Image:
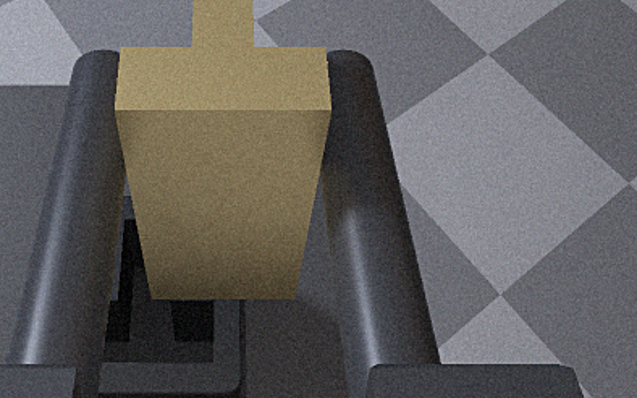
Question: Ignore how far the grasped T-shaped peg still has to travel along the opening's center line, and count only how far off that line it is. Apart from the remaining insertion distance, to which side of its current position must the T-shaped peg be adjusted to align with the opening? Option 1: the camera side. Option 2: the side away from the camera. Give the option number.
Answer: 1
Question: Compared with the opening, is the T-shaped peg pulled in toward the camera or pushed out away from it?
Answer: Pushed out
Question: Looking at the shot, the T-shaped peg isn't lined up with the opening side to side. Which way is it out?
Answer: Right
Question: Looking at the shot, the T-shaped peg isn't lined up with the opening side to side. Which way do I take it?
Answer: Left
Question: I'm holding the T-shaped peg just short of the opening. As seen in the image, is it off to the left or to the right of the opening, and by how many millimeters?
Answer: To the right, 18 mm
